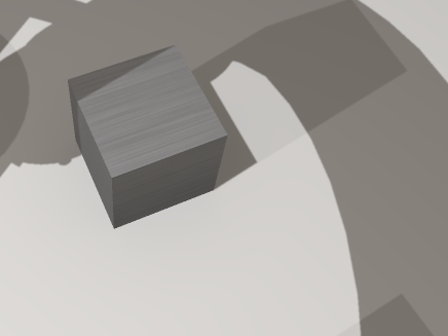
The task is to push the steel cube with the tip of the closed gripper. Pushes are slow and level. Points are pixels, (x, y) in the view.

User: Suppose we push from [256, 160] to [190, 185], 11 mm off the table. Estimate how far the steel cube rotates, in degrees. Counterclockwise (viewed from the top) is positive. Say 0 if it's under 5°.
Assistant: -33

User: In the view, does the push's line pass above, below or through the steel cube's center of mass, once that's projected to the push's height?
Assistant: Below it

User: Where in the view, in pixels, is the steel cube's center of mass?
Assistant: [144, 137]

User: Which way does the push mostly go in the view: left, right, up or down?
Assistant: left
